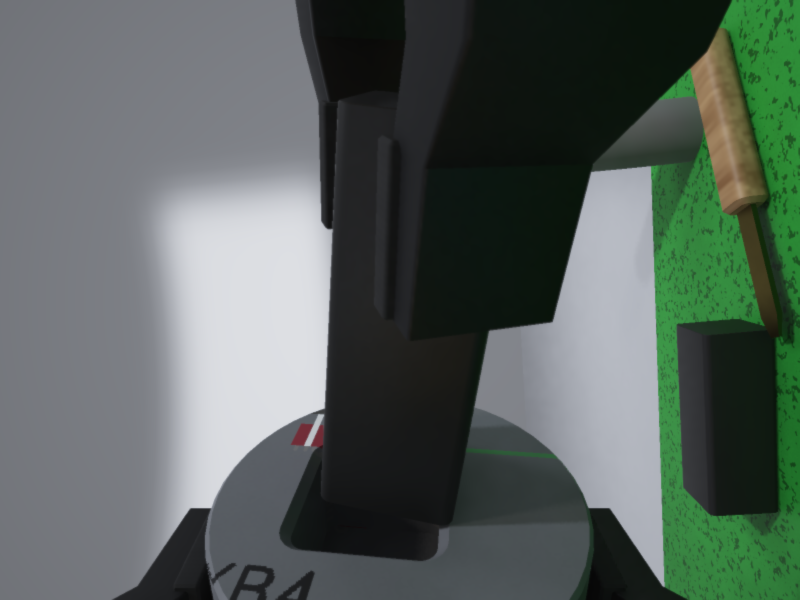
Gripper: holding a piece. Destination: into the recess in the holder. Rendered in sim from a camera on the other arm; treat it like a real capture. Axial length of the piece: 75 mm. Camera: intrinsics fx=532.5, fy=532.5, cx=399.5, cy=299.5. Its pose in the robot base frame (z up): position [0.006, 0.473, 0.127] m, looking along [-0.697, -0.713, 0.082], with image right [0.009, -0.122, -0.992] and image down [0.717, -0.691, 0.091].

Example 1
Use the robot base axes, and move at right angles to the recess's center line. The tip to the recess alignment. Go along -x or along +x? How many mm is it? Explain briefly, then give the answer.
Move right ≈ -5.1 mm, along [-0.03, -0.13, -0.99]
Move to the far side ≈ -5.5 mm, along [-0.91, -0.40, 0.08]
x: -5.1 × -0.03 + -5.5 × -0.91 = 5.2 mm
Answer: +x, 5.2 mm

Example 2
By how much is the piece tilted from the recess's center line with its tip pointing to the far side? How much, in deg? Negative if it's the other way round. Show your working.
Tip at (395, 466)
30 mm back along its center line: (410, 349)
If it were straight, that would be at (394, 343)
The difference has a component of 5.0 px to the near side
At about 2.29 px/mm, that's 5.0 / 2.29 = 2.2 mm
Its back end leans asin(2.2 / 30) = 4° that way, so its tip points to the far side
Answer: 4

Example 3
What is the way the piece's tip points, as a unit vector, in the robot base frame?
[0.35, -0.91, 0.21]

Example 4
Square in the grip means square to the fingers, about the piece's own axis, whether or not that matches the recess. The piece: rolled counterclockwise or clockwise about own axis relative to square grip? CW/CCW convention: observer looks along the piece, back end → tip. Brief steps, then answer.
Across its tip, its midline runs from (336, 455) to (457, 479)
Square in the fingers, that would run from (335, 476) to (452, 457)
So it's rolled about 28° clockwise
Answer: clockwise

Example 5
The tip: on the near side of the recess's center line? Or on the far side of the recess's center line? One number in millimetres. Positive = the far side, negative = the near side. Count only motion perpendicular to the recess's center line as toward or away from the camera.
5.5

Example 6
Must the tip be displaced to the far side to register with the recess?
no

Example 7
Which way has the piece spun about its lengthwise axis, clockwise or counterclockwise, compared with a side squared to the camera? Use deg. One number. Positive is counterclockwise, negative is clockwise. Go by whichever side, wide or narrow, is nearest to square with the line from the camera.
-5

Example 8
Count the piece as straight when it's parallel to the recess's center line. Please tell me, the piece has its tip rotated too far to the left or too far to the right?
Too far to the left.

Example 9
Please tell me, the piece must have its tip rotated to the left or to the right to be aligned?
To the right.

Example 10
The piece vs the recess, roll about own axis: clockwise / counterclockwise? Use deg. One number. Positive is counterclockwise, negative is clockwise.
-3

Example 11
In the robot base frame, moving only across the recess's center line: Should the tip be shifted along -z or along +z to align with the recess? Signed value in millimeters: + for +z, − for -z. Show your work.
Move right ≈ -5.1 mm, along [-0.03, -0.13, -0.99]
Move to the far side ≈ -5.5 mm, along [-0.91, -0.40, 0.08]
z: -5.1 × -0.99 + -5.5 × 0.08 = 4.6 mm
Answer: 4.6

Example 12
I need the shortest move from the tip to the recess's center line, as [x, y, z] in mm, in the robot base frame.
[5.1, 2.9, 4.6]
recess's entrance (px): (372, 493)
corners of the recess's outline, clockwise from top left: (323, 446), (443, 454), (437, 554), (285, 540)
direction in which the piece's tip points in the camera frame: [-0.10, 0.90, 0.43]
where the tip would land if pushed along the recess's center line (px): (396, 474)
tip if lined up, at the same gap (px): (372, 484)
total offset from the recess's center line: 7.5 mm
